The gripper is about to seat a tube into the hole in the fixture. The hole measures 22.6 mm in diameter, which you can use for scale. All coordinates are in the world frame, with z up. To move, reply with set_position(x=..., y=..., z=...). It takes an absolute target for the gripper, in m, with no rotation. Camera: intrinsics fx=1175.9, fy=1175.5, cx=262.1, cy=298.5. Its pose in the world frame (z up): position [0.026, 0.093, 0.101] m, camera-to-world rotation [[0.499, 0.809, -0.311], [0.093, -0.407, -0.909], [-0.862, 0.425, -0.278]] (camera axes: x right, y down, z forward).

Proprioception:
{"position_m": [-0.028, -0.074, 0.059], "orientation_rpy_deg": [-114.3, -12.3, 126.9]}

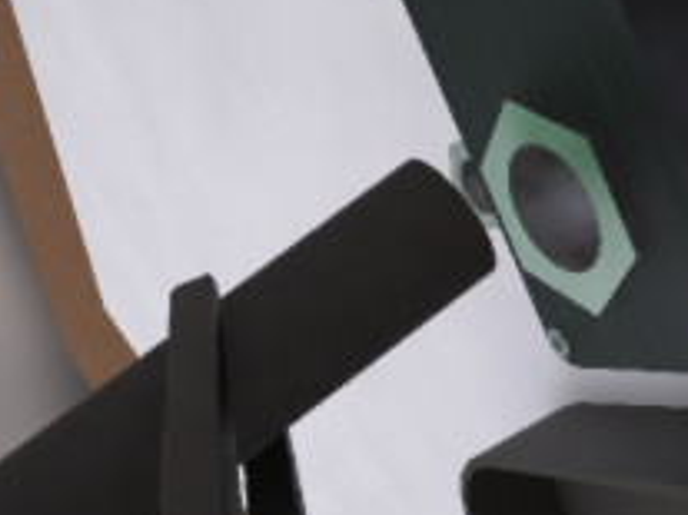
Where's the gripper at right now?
[-0.028, -0.074, 0.059]

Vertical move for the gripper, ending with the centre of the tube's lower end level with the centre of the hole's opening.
set_position(x=-0.028, y=-0.074, z=0.040)
